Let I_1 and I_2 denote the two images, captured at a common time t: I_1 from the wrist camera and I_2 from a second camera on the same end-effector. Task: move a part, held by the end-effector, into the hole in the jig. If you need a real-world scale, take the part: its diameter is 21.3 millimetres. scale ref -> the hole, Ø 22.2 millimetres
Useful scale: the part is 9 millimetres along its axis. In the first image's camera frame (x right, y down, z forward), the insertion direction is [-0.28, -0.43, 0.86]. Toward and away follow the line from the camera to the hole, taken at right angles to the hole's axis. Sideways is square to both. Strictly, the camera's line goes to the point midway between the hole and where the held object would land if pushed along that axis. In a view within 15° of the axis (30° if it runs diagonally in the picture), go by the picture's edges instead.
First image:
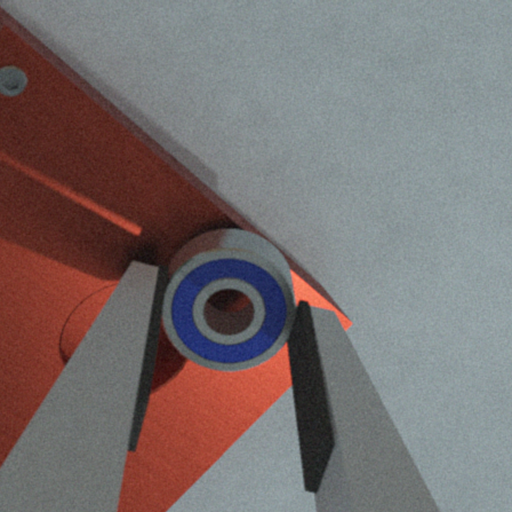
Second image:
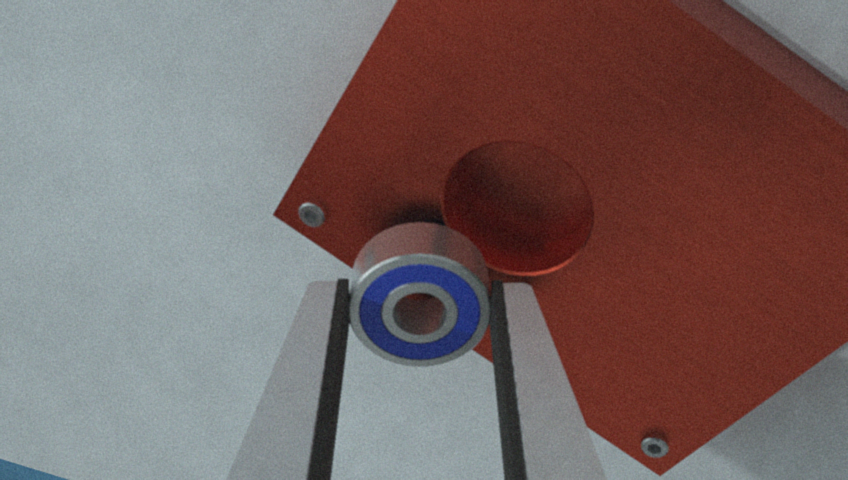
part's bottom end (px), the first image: (228, 290)
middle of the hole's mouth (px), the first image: (127, 343)
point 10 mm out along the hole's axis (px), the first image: (139, 374)
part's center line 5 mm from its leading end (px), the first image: (228, 302)
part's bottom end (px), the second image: (420, 279)
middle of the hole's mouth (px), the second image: (515, 211)
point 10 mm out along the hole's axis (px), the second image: (500, 247)
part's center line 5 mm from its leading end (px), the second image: (419, 299)
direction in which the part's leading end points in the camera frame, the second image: [0.00, -0.55, 0.83]
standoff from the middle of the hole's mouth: 3.2 mm
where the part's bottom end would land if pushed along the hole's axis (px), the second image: (426, 268)
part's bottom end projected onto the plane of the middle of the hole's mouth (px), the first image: (223, 281)
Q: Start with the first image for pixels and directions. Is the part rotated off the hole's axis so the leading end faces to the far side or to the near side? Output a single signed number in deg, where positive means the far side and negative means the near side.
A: +10
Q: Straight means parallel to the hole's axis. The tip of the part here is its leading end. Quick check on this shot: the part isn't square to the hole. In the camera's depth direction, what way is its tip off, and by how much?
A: Away from the camera, 10°
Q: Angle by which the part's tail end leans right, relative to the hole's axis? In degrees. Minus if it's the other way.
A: -13
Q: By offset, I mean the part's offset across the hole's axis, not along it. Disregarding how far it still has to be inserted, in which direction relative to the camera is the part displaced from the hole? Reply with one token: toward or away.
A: toward
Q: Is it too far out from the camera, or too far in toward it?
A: Too far in toward the camera, 2.4 mm.
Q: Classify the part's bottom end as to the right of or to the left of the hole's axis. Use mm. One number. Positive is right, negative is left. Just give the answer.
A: +18.8
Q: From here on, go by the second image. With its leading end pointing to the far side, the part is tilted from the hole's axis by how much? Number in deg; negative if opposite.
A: +6
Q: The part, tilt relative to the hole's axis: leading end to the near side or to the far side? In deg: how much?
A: far side, 6 degrees
